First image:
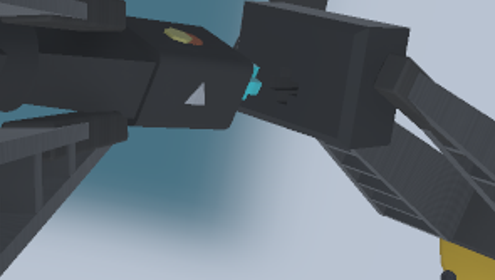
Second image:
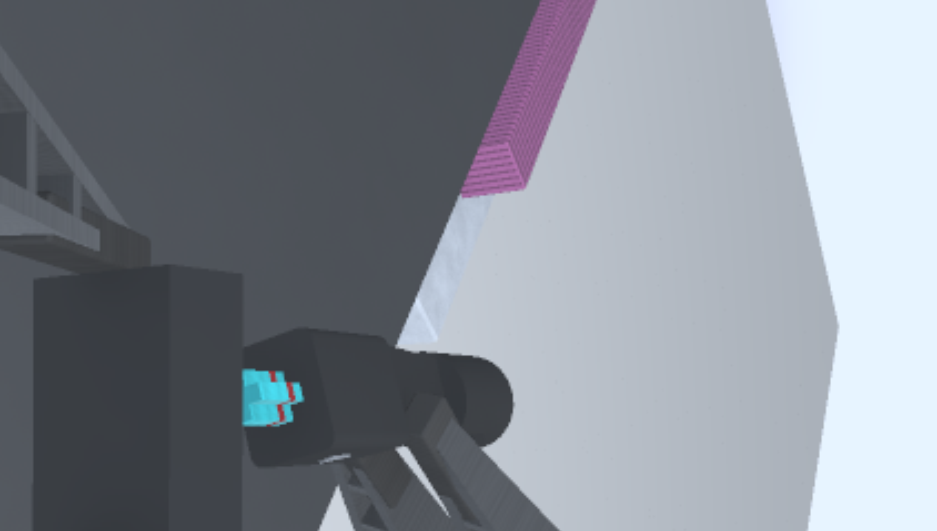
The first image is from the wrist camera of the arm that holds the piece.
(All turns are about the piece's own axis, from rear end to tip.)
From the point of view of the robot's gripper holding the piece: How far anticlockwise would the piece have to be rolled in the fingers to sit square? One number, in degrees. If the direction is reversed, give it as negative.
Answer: 28.0
